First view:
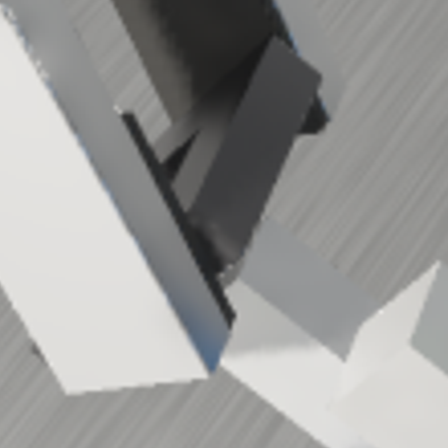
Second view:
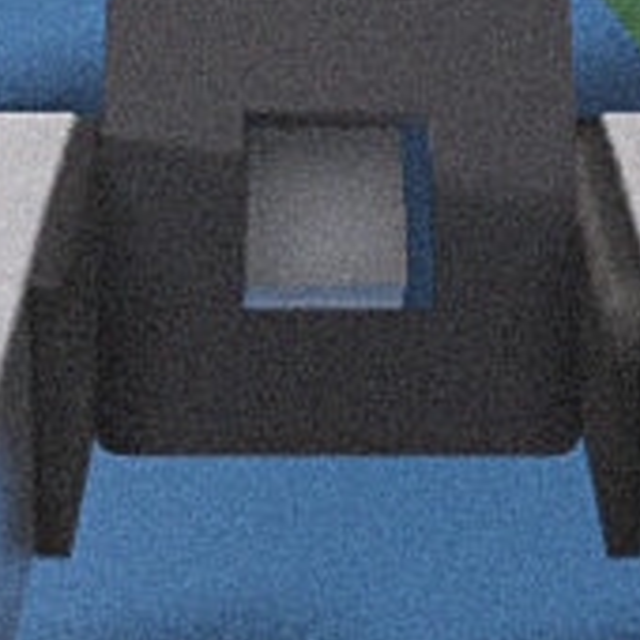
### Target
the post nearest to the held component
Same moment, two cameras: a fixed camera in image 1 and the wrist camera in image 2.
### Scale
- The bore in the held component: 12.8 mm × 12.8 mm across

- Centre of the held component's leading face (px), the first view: [203, 233]
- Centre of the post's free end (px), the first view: [222, 272]
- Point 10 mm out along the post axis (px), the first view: [151, 216]
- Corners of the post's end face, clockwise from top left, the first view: [208, 266], [267, 213], [237, 278], [177, 331]
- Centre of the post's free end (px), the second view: [323, 203]
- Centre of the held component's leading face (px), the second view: [339, 219]
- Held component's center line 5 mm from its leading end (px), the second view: [338, 211]
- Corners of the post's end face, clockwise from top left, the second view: [240, 126], [400, 120], [407, 282], [244, 288]
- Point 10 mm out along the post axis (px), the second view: [322, 185]
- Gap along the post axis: 4.4 mm
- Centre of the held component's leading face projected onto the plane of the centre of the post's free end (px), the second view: [339, 226]
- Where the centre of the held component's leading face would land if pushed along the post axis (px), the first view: [234, 258]

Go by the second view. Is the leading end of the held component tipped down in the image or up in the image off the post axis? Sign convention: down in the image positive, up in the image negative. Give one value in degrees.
-1

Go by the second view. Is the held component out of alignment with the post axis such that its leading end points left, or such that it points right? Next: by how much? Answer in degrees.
Right, 1°

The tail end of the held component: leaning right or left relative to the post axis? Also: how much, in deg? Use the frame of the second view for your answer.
Left, 1°

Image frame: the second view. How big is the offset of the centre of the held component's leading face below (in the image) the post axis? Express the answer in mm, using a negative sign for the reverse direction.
1.6

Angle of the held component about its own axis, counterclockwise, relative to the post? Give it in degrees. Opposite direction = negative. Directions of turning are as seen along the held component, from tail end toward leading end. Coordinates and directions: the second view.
-2

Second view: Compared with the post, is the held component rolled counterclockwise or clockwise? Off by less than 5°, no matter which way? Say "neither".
neither

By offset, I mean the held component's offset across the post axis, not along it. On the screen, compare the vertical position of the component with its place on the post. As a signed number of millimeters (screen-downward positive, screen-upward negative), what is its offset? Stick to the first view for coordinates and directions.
-2.0 mm
